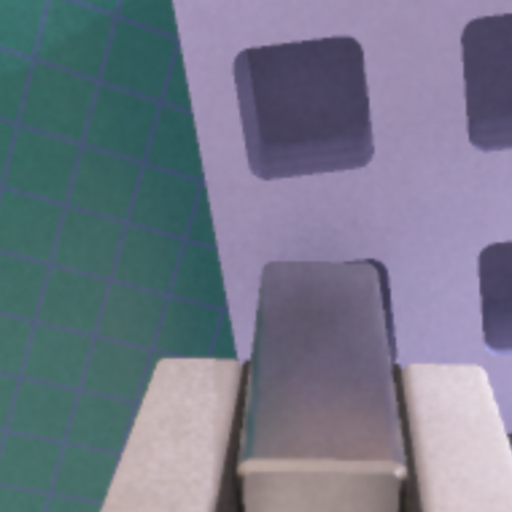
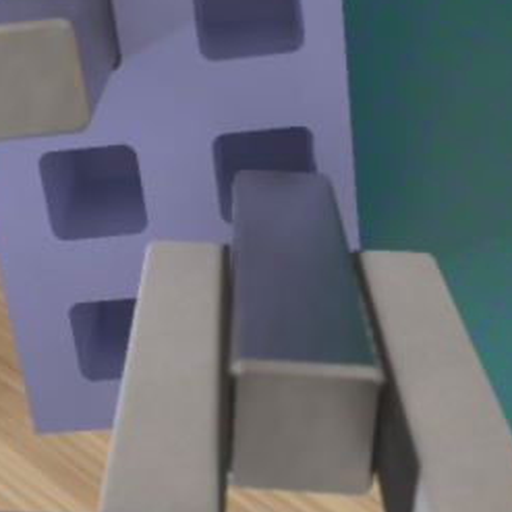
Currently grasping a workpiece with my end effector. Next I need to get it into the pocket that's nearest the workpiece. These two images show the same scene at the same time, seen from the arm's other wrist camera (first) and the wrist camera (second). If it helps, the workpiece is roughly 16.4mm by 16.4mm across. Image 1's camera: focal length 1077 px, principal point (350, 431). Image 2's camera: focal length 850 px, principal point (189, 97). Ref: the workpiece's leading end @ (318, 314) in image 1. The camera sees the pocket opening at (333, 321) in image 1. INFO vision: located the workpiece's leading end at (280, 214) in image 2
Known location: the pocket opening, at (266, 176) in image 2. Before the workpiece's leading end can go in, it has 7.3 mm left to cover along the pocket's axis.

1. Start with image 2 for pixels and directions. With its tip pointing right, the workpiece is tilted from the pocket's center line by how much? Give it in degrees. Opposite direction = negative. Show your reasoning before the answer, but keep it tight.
Tip at (280, 214)
50 mm back along its center line: (299, 394)
If it were straight, that would be at (304, 413)
The difference has a component of 3.2 px left
At about 8.69 px/mm, that's 3.2 / 8.69 = 0.4 mm
Its rear end leans asin(0.4 / 50) = 0° that way
So: 0
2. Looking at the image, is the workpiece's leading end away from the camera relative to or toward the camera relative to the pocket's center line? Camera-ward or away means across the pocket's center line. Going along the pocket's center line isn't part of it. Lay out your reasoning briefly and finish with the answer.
Image 2: tip at (280, 214), pocket at (266, 176)
Image 1: tip at (318, 314), pocket at (333, 321)
Let g be the gap along the axis, d the offset away from image 2's camera, and s the offset to the right in image 2
s ≈ 1.7 mm
In image 2 it looks 6.6 mm out along the axis: 0.42 g + 0.91 d - 0.01 s = 6.6
In image 1 it looks -1.0 mm out along the axis: 0.34 g - 0.93 d + 0.12 s = -1.0
Solving: g = 7.2 mm, d = 3.9 mm
So: away
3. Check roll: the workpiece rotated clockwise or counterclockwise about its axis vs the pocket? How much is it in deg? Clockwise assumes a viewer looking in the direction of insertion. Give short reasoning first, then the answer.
Across its tip, its midline runs from (237, 212) to (323, 216)
Matched to the pocket, that would run from (237, 218) to (323, 210)
So it's rolled about 9° clockwise
So: 9 degrees clockwise
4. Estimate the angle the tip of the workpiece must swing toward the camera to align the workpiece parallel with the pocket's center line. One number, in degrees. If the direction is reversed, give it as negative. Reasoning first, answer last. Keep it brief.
If it were straight, the workpiece would be seen about 27° from end-on
It's seen about 24° from end-on
Its rear end leans 27 - 24 = 3° toward the camera, so its tip points away from the camera
So: 3
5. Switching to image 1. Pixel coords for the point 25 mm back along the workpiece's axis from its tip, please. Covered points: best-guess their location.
(319, 391)
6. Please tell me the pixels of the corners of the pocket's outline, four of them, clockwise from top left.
(265, 271), (386, 256), (399, 368), (284, 382)
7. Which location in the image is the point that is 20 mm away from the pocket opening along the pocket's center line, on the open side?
(334, 371)
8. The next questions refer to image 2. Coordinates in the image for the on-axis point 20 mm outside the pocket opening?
(271, 230)
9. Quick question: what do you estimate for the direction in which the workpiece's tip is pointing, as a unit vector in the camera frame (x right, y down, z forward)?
[0.06, -0.28, 0.96]
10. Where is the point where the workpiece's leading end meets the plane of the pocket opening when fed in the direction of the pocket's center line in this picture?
(278, 195)
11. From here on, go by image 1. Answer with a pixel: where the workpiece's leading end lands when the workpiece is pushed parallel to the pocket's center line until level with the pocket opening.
(319, 297)
